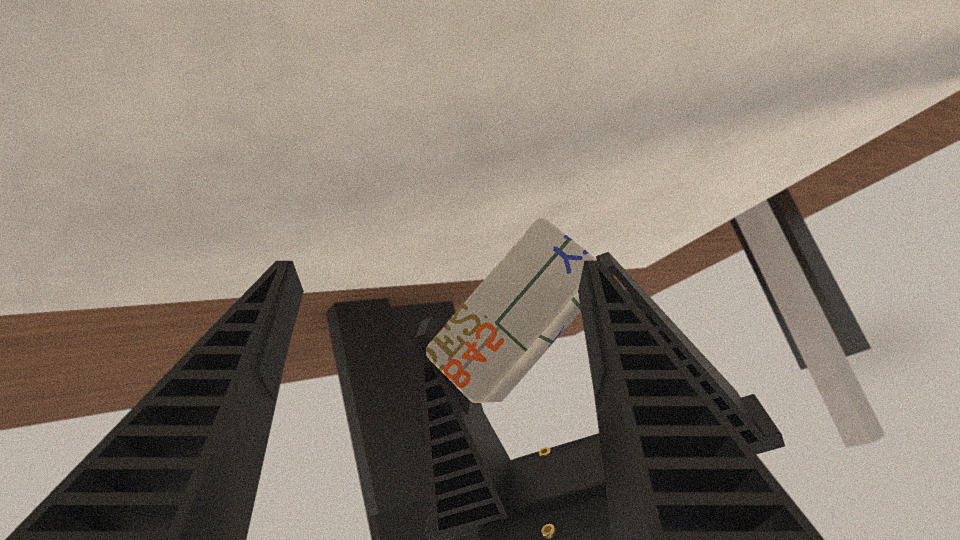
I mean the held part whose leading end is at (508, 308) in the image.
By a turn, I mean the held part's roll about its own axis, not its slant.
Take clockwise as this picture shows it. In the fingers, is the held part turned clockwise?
no

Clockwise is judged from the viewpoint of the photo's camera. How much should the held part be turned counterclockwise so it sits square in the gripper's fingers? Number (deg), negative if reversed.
-30
